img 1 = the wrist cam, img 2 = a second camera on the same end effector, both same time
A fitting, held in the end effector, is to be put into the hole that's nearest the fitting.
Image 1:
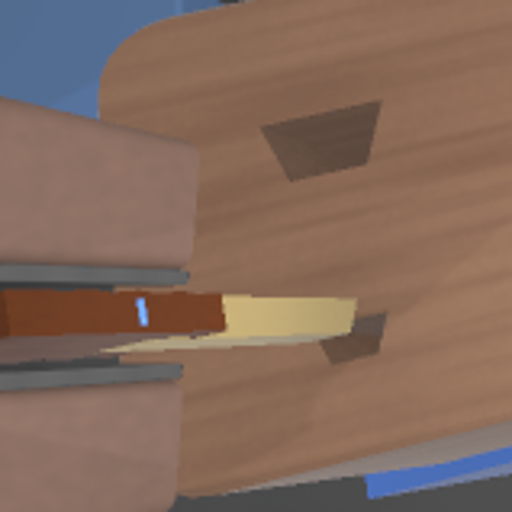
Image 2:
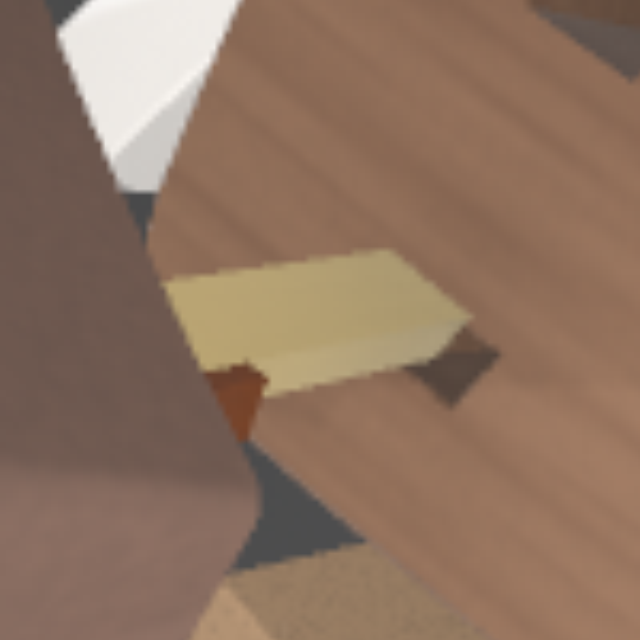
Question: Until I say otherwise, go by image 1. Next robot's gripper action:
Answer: Swing the fitting's rear end 5 degrees up in the image, pivoting on its tip. Shift the fitting 1.2 mm down in the image and 1.2 mm towards the camera. Then slide it straight in.
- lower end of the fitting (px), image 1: (328, 322)
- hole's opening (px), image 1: (350, 339)
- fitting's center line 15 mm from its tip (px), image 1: (147, 325)
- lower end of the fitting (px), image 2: (421, 309)
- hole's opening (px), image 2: (433, 349)
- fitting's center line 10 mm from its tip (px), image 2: (263, 339)
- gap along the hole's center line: 1.2 mm
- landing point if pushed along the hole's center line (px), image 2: (437, 308)
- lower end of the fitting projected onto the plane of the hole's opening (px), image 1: (339, 323)
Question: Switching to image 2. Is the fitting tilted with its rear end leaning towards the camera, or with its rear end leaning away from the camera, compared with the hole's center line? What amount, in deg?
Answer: 3 degrees away
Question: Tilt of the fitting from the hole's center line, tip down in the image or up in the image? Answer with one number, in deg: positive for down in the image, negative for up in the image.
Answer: -4
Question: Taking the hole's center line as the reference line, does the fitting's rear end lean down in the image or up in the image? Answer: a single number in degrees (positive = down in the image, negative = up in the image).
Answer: 4
